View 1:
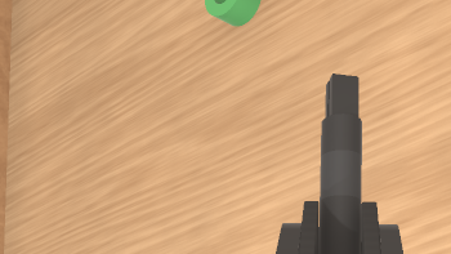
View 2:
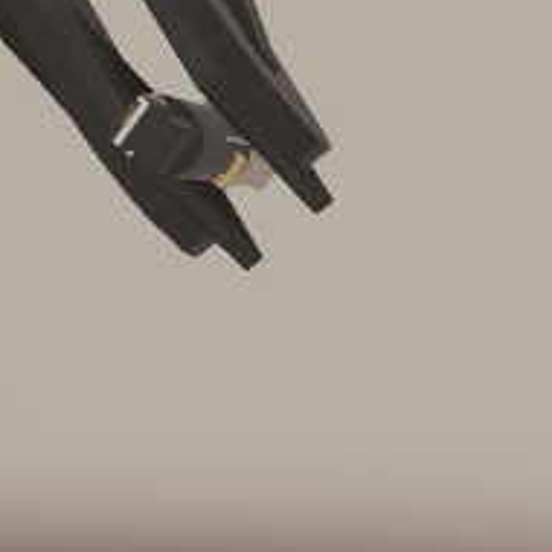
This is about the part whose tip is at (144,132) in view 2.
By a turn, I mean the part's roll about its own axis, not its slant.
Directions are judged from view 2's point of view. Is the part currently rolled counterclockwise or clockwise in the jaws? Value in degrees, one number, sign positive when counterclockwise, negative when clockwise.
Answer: +14

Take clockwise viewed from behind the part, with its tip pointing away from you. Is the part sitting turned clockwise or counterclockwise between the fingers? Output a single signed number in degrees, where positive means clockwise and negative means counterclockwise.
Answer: +14
